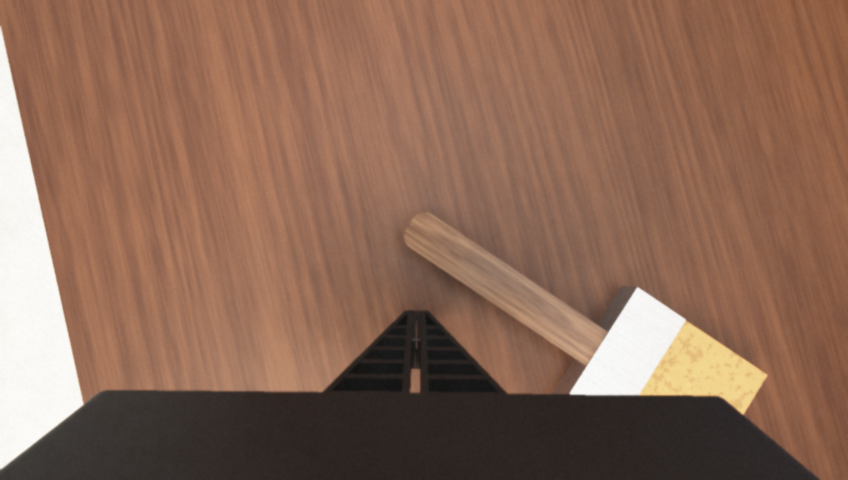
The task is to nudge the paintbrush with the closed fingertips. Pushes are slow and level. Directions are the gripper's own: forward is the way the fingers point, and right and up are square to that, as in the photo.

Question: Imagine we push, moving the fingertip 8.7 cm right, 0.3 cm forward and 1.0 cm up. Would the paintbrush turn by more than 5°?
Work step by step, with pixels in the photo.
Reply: The push goes from (416, 323) to (605, 303).
In the photo, it goes mostly right.
The center of mass is at (603, 354).
The push's line passes above the center of mass.
Pushing right, above the center of mass, turns it clockwise.
Answer: Yes

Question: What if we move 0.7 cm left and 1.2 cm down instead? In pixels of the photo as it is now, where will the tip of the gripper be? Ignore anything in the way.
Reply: (400, 347)

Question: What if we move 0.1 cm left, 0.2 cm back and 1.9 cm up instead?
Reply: (415, 285)

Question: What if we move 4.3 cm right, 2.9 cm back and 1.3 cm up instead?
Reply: (530, 328)

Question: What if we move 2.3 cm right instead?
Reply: (466, 324)
